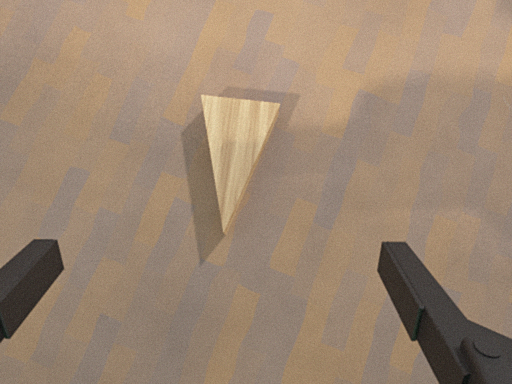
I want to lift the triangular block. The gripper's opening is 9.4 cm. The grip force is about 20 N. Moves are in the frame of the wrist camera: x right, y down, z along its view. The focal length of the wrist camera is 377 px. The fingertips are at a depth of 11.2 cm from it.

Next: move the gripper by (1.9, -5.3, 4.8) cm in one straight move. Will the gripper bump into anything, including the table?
No

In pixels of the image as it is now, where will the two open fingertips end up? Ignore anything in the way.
(165, 110) and (387, 112)

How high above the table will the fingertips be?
2.3 cm
